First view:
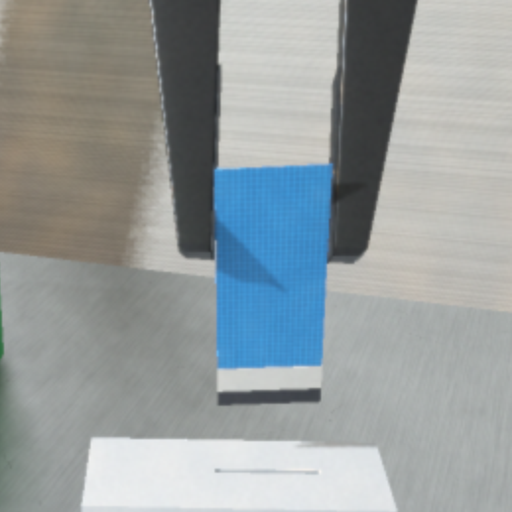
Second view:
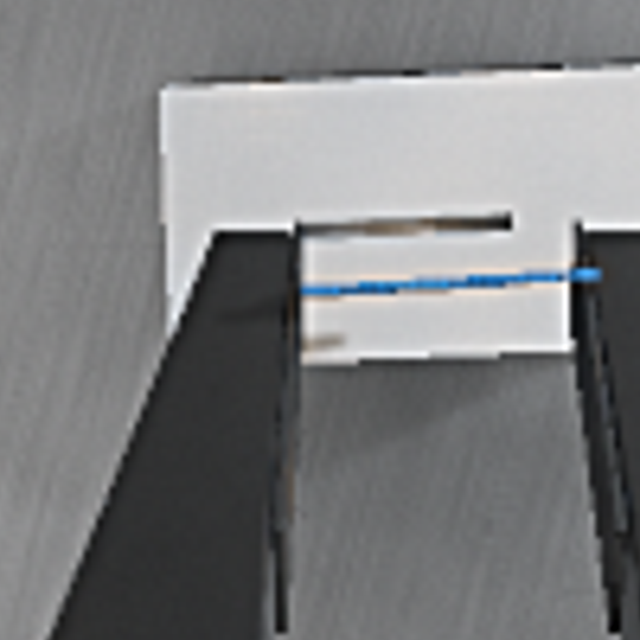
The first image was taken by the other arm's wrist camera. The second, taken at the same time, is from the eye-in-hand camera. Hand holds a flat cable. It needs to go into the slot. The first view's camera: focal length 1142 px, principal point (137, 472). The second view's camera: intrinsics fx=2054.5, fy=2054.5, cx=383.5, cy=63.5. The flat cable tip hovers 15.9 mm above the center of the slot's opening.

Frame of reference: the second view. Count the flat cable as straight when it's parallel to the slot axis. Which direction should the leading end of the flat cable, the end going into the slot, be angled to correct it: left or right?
right
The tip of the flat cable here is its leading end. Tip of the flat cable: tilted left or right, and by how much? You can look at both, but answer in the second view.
Left by 3°
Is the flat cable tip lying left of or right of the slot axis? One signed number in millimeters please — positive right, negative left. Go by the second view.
0.5
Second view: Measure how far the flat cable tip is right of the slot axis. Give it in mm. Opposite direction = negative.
0.5
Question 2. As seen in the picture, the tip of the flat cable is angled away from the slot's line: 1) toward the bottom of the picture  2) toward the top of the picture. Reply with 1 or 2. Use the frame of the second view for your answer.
1
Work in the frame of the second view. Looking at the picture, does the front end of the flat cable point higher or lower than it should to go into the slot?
lower
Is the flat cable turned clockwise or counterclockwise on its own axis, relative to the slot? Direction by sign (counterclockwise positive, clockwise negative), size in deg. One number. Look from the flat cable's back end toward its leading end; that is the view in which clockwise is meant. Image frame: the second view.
1
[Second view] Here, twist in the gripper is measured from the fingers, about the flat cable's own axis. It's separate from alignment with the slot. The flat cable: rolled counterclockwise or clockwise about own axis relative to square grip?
counterclockwise
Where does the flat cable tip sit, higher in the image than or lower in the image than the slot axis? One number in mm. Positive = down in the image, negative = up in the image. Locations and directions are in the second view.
5.3
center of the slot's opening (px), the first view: (267, 470)
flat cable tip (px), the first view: (268, 402)
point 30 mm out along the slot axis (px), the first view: (275, 357)
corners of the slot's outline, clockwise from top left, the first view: (215, 468), (319, 469), (320, 473), (215, 471)
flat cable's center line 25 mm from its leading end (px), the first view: (270, 310)
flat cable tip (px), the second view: (410, 286)
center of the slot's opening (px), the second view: (404, 228)
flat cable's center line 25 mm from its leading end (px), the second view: (425, 285)
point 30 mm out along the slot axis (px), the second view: (407, 250)
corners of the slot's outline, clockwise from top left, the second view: (298, 224), (510, 215), (511, 231), (299, 240)
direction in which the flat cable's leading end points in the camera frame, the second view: [-0.05, 0.11, 0.99]
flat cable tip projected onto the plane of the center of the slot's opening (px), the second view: (409, 272)
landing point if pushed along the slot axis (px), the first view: (265, 460)
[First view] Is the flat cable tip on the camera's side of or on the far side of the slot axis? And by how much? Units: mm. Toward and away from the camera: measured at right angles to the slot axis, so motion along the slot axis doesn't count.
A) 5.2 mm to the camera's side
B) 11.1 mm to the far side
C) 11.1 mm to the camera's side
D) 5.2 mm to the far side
D
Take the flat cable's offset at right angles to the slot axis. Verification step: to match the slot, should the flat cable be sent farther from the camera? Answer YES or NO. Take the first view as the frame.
NO
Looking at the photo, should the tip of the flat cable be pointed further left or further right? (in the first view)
It should be pointed further left.
